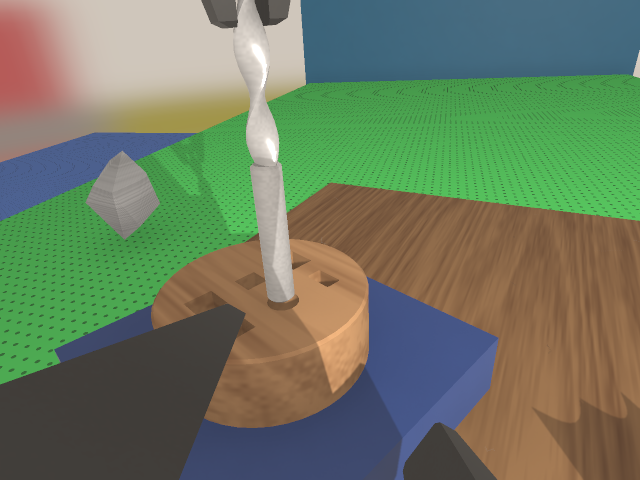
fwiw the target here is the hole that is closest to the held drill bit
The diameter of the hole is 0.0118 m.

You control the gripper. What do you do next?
It's lined up and straight, so push it straight in.

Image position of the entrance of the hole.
(283, 300)

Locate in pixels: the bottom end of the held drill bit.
(281, 296)

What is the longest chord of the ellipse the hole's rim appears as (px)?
32

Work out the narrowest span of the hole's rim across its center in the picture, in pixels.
18

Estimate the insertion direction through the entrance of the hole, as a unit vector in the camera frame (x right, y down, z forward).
[0.06, 0.89, 0.45]

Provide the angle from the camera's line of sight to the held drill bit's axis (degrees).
56

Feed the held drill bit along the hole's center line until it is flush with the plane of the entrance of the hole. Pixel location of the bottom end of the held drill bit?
(281, 300)

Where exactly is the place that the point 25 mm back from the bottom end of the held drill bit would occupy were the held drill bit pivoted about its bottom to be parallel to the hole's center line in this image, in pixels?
(274, 235)
